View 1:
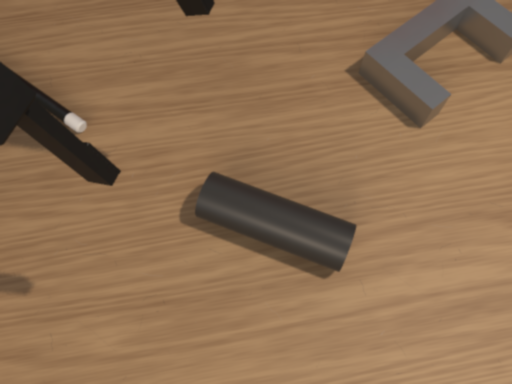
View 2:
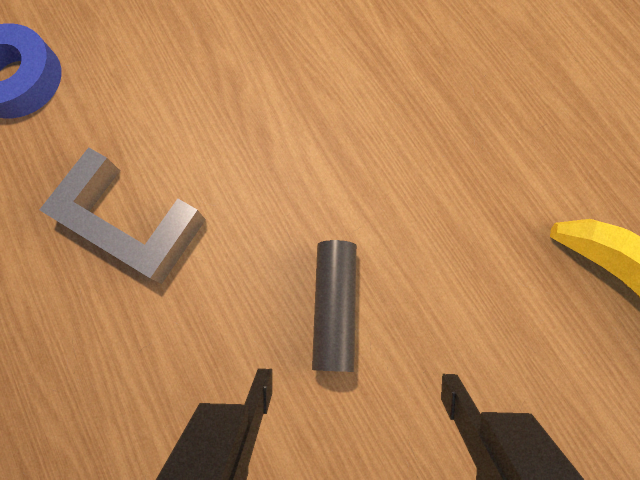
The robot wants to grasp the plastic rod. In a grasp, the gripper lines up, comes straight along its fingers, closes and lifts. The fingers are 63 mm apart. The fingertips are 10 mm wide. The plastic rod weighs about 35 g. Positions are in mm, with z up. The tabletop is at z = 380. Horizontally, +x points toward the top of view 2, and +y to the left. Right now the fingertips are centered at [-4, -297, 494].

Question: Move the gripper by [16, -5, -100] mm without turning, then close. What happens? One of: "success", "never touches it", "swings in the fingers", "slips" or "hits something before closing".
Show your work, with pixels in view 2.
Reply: Open fingertips: [301, 348] and [407, 350]
Their height above the table: 13 mm
Way in: clear.
The fingers overlap it by 15 mm from their tips.
Width at the pads: 25 mm
Once gripped, the pads press on it about 15° from head-on.
Weight: about 35 g
Center of mass: [335, 305]
The pads can hold that.
Answer: success

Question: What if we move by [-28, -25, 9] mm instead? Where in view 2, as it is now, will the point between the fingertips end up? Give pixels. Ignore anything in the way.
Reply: [432, 472]

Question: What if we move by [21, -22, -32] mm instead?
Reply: [400, 333]

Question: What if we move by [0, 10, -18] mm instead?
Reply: [330, 382]

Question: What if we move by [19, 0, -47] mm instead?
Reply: [350, 338]

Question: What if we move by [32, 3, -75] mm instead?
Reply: [341, 318]

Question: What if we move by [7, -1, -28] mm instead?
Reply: [354, 364]

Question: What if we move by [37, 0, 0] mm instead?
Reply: [354, 285]

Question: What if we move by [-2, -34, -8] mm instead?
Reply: [443, 388]
